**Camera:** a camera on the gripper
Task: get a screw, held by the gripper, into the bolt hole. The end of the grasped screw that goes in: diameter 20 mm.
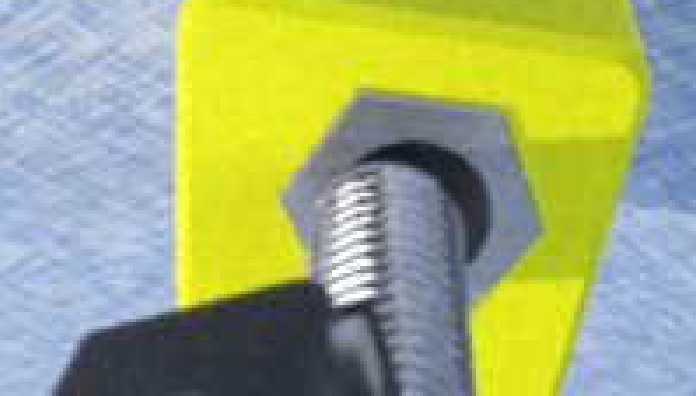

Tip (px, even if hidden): (386, 233)
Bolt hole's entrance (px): (412, 217)
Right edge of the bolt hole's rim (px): (491, 218)
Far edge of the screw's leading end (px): (386, 295)
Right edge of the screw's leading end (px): (456, 233)
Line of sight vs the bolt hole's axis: 30 degrees
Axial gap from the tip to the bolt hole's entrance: 0.0016 m
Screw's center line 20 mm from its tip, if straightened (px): (384, 325)
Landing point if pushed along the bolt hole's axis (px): (386, 226)

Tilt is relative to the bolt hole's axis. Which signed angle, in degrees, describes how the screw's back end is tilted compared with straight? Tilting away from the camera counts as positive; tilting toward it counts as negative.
-3°

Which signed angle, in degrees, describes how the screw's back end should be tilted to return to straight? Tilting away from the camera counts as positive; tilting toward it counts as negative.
+3°

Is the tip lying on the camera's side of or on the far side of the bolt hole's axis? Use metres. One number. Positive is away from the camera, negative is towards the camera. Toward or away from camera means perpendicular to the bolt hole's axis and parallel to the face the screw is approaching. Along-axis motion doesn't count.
0.0012

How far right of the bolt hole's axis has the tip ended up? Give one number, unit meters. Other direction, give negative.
-0.0033

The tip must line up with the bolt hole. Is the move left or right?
Right
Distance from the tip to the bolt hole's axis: 0.0035 m
